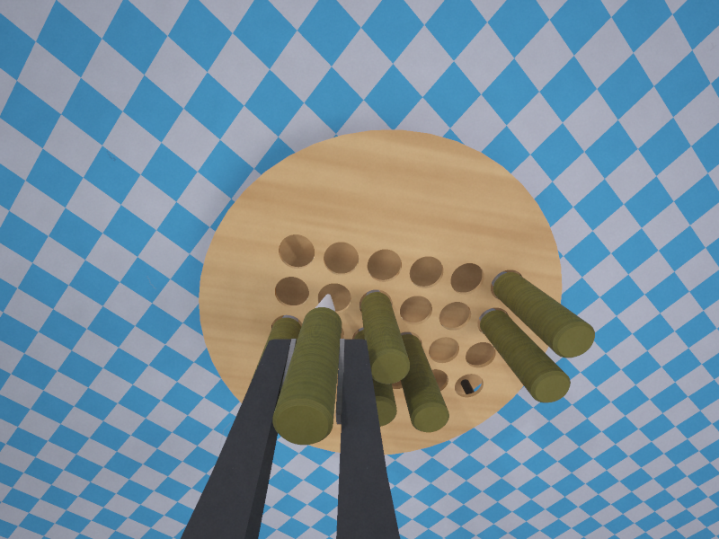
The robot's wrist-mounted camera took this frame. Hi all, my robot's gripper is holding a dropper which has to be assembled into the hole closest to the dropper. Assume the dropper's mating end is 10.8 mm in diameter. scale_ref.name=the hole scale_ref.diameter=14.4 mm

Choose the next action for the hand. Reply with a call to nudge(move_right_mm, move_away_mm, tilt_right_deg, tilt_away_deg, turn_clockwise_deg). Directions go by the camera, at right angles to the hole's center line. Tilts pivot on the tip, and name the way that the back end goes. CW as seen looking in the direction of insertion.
nudge(2.6, 4.2, 2, 0, 0)
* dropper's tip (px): (328, 296)
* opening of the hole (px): (334, 298)
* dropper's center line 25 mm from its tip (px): (321, 328)
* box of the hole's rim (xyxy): [317, 283, 351, 313]
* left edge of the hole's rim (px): (317, 297)
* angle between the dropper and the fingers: 16 degrees
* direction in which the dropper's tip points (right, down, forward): [0.00, -0.37, 0.93]
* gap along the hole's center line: 7 mm
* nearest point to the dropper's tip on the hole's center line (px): (334, 306)
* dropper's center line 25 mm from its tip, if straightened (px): (325, 328)
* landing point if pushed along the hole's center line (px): (329, 289)
